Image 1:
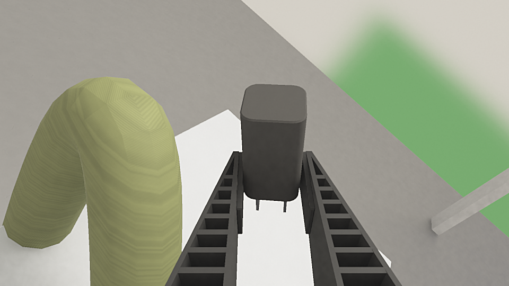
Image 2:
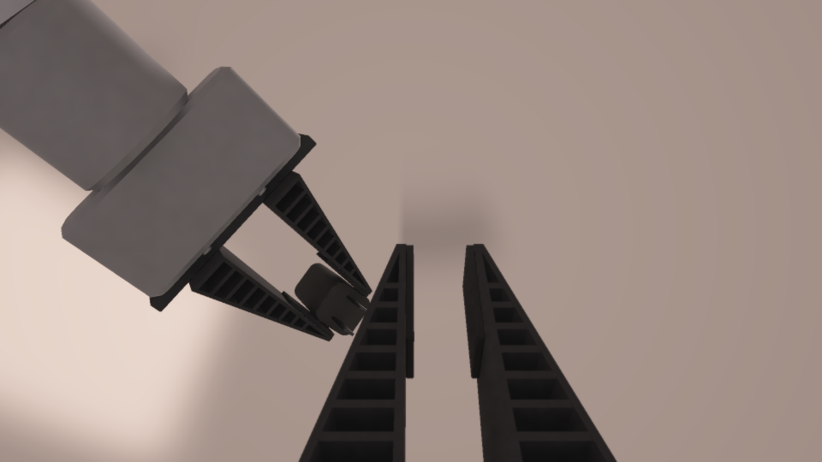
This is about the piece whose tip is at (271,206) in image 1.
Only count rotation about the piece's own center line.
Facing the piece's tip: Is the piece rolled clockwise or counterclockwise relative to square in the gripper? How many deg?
counterclockwise, 6 degrees

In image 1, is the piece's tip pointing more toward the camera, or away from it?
away

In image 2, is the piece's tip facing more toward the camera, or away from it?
toward

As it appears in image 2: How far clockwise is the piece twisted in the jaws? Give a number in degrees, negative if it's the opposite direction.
-6
